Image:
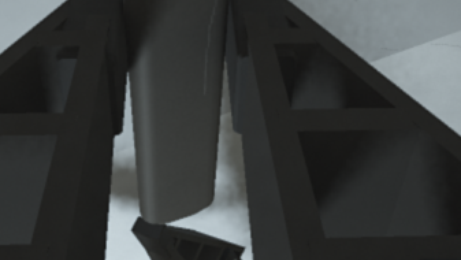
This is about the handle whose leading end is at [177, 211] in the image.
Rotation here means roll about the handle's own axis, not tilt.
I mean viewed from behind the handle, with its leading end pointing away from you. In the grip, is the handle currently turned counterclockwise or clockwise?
Counterclockwise
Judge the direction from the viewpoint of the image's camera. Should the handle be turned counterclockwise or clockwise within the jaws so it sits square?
Clockwise
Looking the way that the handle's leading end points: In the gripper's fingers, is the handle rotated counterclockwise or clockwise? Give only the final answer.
Counterclockwise
